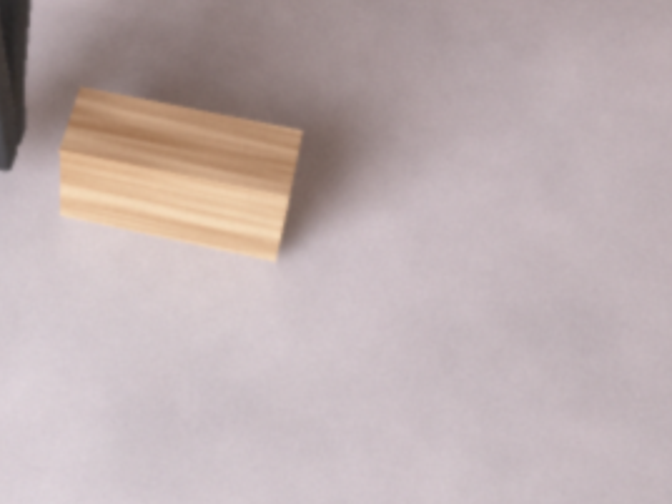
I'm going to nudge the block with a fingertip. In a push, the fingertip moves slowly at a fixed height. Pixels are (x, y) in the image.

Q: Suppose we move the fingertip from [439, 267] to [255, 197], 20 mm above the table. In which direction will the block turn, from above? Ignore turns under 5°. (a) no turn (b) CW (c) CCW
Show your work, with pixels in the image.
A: In the image, it goes mostly left.
The center of mass is at [178, 174]. Projected to the push's height, it's at [178, 165].
The push's line passes through the center of mass.
Pushing left, through the center of mass, slides it with almost no turn.
Answer: a
